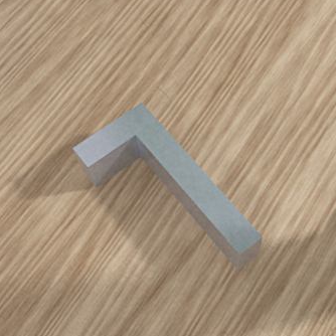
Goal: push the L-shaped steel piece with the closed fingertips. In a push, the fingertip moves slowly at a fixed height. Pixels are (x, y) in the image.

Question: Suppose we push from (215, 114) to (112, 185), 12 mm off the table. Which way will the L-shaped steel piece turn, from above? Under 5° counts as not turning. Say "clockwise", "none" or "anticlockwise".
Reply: anticlockwise
